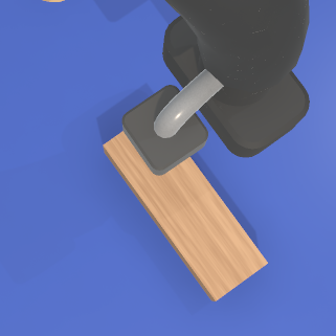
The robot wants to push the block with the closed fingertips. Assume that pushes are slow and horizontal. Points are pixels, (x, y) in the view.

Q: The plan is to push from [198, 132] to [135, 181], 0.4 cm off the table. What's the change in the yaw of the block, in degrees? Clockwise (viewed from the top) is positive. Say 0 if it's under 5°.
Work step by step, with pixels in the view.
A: In the view, it goes mostly left.
The center of mass is at [183, 206].
The push's line passes above the center of mass.
Pushing left, above the center of mass, turns it counterclockwise.
Answer: -30
